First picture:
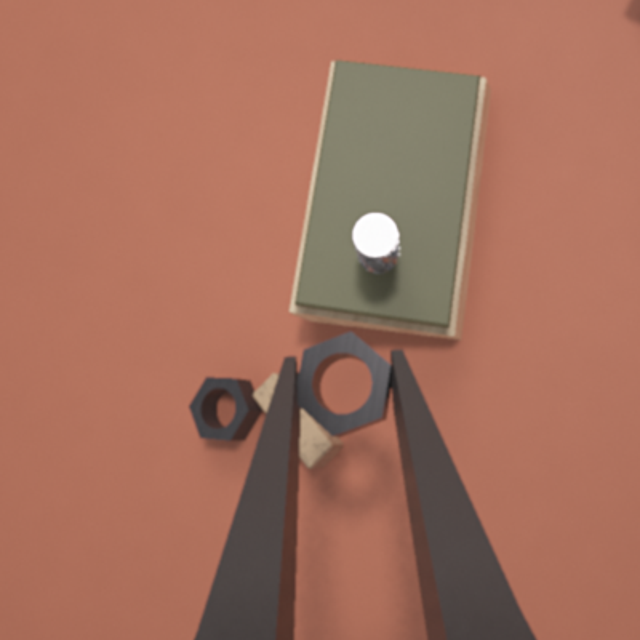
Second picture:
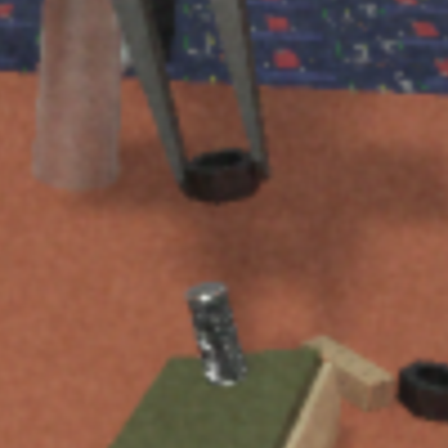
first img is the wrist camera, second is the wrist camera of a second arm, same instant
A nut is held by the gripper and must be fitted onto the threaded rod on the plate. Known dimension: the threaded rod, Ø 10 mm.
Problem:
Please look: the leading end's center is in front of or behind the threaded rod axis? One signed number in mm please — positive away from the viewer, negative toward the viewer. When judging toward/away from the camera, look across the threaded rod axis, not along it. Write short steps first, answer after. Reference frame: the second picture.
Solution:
The second picture: leading end at (226, 191), threaded rod at (204, 289)
The first picture: leading end at (348, 387), threaded rod at (375, 234)
Let g be the gap along the axis, d the offset away from the second picture's camera, and s the offset to the right in the second picture
s ≈ 10.5 mm
In the second picture it looks 22.5 mm out along the axis: 0.94 g + 0.33 d - 0.01 s = 22.5
In the first picture it looks -27.4 mm out along the axis: 0.21 g - 0.98 d - 0.03 s = -27.4
Solving: g = 13.3 mm, d = 30.5 mm
Final answer: 30.5

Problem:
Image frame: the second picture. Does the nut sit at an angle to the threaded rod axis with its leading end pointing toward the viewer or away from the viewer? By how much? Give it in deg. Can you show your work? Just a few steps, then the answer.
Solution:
If it were straight, the nut would be seen about 74° from end-on
It's seen about 69° from end-on
Its tail end leans 74 - 69 = 5° toward the viewer, so its leading end points away from the viewer
Final answer: Away, 5°

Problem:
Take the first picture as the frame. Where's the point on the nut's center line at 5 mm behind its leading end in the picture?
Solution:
(344, 384)

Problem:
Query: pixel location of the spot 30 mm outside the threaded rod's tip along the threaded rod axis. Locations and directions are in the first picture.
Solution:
(369, 199)

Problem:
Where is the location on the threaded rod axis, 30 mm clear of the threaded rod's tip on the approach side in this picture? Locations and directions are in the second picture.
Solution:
(173, 167)

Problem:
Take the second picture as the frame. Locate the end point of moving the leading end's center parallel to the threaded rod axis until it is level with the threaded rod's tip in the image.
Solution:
(238, 240)

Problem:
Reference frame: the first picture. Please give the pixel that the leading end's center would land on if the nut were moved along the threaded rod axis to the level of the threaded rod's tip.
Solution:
(353, 387)
